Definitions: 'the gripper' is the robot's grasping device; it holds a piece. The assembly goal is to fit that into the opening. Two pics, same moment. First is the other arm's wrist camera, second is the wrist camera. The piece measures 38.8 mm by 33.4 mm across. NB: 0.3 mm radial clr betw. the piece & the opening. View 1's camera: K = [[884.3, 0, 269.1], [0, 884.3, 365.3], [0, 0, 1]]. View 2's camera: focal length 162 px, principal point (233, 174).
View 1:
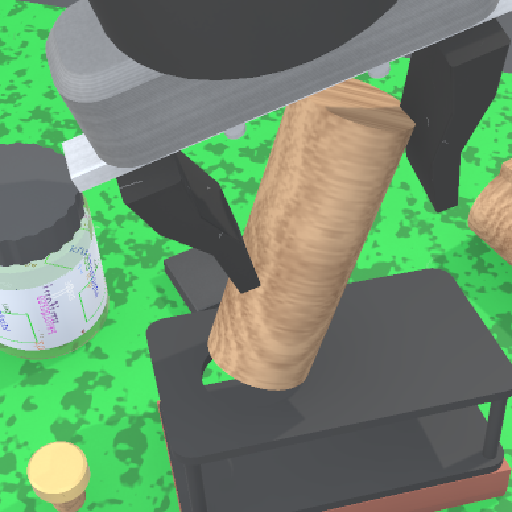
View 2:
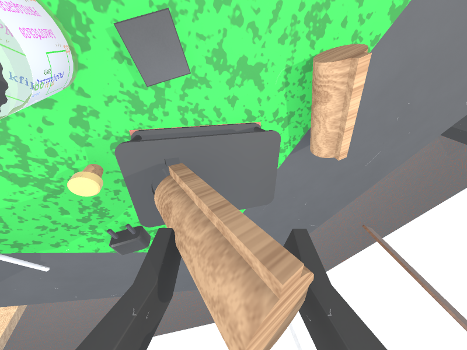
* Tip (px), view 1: (258, 355)
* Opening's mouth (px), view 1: (253, 369)
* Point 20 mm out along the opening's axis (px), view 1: (249, 322)
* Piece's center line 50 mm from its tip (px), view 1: (310, 220)
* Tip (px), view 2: (180, 194)
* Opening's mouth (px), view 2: (177, 187)
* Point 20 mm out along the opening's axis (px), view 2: (176, 203)
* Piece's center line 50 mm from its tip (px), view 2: (218, 241)
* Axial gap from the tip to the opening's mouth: 7.3 mm
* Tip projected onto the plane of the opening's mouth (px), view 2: (180, 188)
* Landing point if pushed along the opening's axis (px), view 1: (260, 372)

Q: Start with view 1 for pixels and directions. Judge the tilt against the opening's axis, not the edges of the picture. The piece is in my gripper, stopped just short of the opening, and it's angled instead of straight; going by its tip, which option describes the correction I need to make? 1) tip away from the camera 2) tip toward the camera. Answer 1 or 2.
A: 1

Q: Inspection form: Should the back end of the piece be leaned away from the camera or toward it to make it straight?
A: The back end should be leaned 4° toward the camera.

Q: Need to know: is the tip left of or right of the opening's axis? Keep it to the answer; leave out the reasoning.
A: Right

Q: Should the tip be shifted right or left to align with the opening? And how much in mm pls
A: Left, 2.2 mm

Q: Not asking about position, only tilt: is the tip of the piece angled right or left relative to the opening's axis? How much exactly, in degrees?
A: Left, 20°

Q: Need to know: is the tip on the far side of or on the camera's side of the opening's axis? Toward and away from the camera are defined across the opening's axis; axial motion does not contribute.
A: Camera's side

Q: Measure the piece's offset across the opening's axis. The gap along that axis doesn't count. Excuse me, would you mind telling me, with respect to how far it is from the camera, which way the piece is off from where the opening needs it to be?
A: Too near the camera

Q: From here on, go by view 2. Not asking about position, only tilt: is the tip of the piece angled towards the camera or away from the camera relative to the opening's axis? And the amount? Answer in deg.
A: Away, 4°

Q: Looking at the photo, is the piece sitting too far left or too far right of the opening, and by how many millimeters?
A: Too far right, 2.2 mm

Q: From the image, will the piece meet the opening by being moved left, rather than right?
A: Yes
